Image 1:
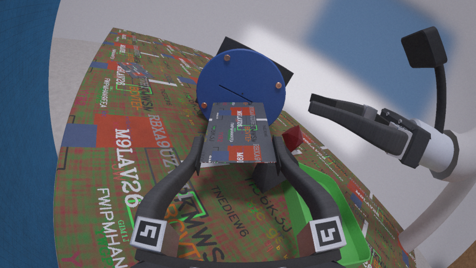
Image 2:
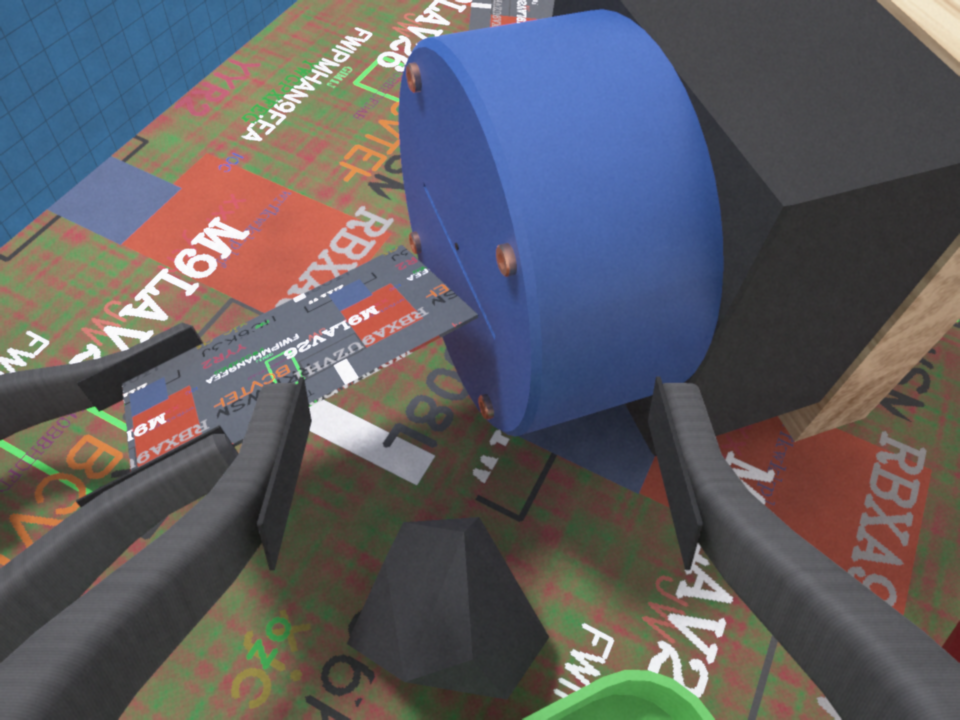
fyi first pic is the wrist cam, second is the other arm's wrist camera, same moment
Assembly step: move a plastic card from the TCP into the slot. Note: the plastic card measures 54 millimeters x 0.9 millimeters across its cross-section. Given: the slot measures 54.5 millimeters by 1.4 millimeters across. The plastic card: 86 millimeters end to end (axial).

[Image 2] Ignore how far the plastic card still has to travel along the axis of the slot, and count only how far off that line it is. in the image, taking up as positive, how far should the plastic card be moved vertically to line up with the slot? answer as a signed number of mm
+4.0 mm
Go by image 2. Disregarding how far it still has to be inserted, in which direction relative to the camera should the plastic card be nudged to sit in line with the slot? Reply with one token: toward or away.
toward
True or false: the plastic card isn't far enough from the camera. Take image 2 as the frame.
False
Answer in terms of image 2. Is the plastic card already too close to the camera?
No
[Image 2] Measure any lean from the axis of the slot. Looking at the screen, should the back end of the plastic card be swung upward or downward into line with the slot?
upward
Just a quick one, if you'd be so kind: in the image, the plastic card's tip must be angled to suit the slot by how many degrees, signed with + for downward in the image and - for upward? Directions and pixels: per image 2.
+13°
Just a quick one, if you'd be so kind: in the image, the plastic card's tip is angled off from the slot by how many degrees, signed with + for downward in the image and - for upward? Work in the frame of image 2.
-13°
